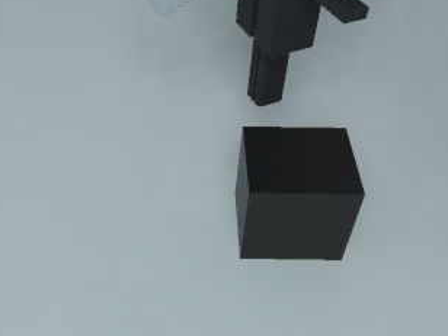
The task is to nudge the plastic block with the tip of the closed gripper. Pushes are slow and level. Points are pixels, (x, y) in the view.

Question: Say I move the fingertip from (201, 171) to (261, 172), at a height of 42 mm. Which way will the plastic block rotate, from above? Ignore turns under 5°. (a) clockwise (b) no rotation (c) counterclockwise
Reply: b

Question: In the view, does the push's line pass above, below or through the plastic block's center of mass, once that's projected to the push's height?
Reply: Through it

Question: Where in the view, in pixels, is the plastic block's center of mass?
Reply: (292, 193)

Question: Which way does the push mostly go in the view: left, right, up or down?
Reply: right
